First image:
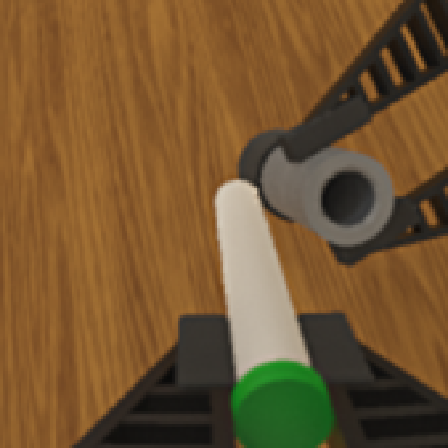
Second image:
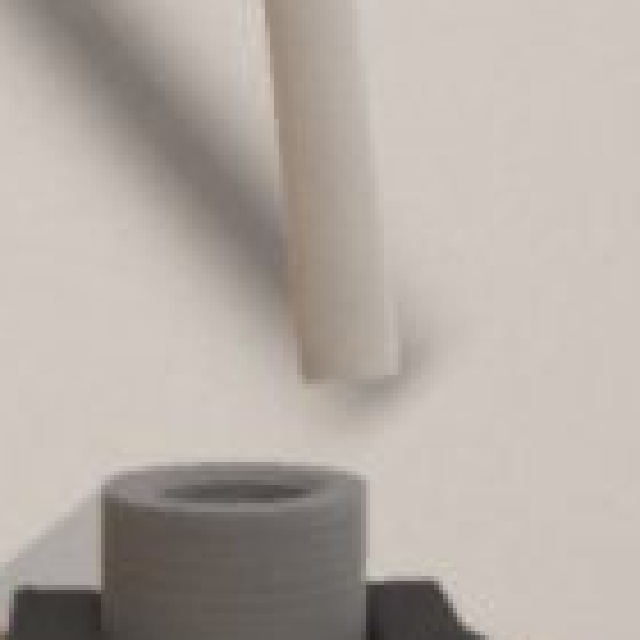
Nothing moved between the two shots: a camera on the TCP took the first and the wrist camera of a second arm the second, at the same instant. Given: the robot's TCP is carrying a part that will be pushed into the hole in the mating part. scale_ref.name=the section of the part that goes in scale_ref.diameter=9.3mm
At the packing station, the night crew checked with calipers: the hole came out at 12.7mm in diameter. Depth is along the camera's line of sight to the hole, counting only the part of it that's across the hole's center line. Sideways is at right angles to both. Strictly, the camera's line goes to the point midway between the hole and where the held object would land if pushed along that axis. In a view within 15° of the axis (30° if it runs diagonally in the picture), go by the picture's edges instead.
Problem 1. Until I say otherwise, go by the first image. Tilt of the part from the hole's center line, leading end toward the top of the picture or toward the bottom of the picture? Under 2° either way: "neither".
Up
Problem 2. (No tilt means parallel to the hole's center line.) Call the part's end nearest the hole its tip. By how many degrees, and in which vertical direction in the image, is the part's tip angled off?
11° up
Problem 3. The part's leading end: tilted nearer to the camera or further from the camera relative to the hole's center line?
Further
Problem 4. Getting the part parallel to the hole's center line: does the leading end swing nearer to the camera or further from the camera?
Nearer
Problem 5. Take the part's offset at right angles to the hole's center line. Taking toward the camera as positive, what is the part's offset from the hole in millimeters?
23.6 mm
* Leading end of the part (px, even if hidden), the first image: (237, 200)
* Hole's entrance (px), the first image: (349, 199)
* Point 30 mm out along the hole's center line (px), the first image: (398, 218)
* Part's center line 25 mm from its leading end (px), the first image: (244, 237)
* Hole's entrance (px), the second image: (234, 484)
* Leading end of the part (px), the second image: (350, 379)
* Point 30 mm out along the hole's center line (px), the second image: (232, 103)
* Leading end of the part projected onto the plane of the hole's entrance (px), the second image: (350, 434)
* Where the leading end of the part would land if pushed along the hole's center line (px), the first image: (232, 197)
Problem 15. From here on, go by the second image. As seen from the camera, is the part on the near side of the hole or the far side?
far
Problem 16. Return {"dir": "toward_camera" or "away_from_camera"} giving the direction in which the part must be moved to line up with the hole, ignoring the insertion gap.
{"dir": "toward_camera"}
